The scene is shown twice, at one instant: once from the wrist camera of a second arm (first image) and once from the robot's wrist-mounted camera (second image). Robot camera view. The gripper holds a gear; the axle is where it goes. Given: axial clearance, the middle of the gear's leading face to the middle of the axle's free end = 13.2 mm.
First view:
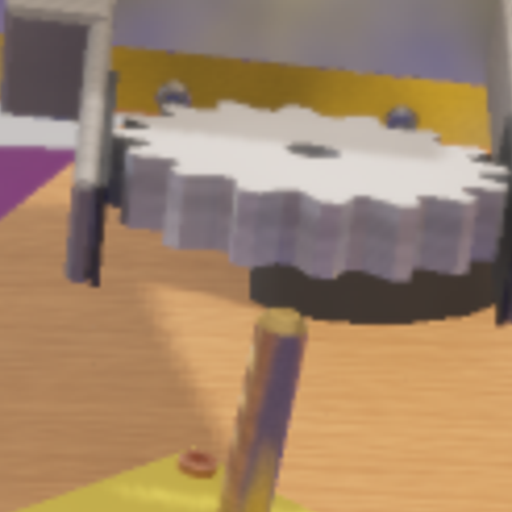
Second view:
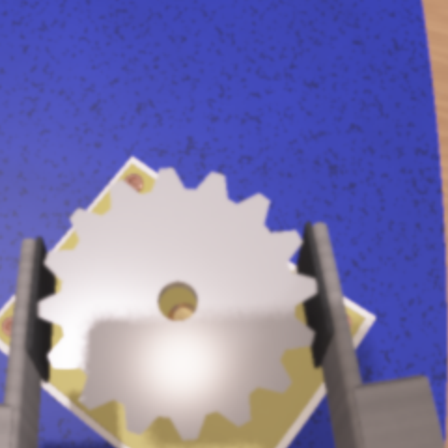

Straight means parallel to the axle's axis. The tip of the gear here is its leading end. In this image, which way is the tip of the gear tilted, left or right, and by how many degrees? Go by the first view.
Right, 4.9 degrees
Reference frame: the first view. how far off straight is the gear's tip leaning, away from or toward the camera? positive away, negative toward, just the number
-5.4°
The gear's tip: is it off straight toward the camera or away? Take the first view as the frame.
Toward, by 5.4°.
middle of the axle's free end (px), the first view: x=285, y=313
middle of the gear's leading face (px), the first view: x=304, y=221
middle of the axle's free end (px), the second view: x=183, y=317
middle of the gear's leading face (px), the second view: x=178, y=305
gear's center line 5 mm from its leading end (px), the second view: x=177, y=303
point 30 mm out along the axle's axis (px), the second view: x=169, y=287
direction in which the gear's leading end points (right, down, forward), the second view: [0.02, 0.44, 0.90]
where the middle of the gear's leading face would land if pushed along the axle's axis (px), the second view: x=183, y=317
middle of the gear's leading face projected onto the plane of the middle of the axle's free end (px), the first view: x=285, y=314
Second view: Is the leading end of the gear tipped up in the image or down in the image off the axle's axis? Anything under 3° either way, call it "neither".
up
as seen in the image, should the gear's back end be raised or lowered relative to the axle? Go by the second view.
it should be raised.
